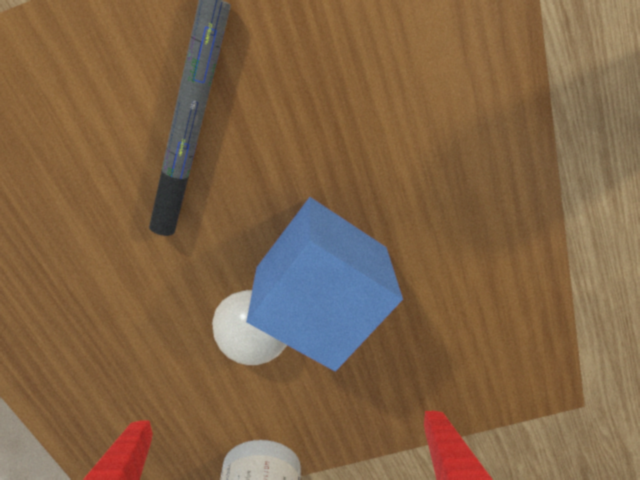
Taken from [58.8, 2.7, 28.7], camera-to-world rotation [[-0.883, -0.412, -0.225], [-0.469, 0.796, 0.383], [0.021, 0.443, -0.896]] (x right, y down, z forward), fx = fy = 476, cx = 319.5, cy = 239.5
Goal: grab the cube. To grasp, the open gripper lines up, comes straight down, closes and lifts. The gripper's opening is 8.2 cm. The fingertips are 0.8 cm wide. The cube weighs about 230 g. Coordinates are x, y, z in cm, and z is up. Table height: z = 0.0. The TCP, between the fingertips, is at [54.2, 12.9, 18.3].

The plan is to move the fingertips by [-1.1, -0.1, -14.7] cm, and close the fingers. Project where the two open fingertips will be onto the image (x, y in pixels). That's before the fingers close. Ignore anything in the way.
[245, 230] and [386, 226]

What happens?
It slips out as the fingers close.

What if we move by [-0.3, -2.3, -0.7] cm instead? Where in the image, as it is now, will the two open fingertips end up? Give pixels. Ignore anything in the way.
[194, 360] and [471, 351]

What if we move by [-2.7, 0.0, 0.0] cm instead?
[234, 455] and [496, 446]
